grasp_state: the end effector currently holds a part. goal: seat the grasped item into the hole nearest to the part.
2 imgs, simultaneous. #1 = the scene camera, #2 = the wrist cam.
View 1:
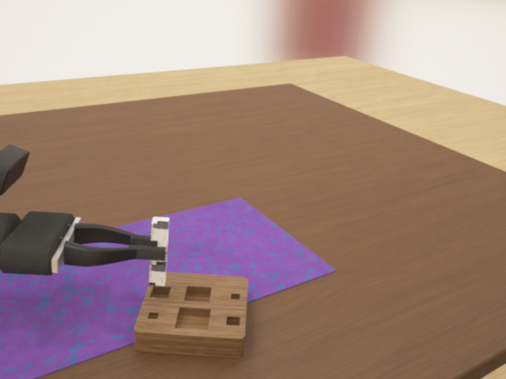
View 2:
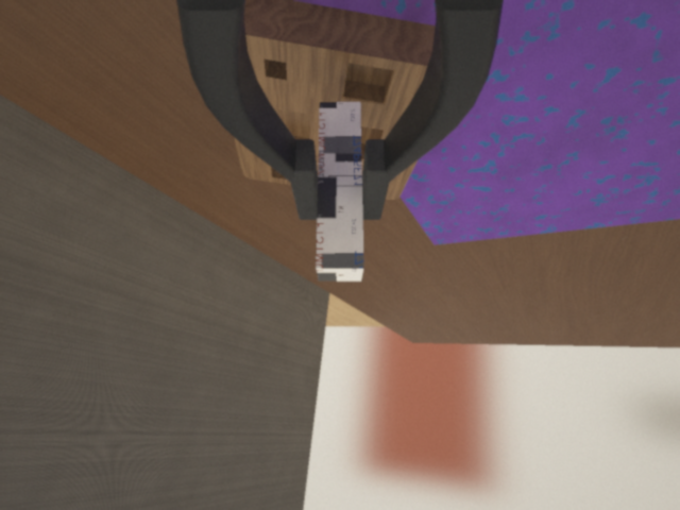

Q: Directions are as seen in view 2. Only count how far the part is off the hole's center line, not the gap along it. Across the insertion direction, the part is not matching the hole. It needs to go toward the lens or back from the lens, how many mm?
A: Back from the lens, 2 mm.
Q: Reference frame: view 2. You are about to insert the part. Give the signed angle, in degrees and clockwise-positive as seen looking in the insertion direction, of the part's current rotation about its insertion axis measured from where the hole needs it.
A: -5.9°
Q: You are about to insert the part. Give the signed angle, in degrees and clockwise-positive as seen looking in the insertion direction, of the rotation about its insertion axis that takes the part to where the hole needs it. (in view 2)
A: +5.9°
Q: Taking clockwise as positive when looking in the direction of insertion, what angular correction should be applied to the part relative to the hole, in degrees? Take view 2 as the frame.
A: 5.9°
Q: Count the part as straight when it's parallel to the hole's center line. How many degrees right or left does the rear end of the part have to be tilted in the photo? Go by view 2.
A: 6.3° left.
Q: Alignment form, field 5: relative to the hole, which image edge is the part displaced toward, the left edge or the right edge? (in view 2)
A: Left edge
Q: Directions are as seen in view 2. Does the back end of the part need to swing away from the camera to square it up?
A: No
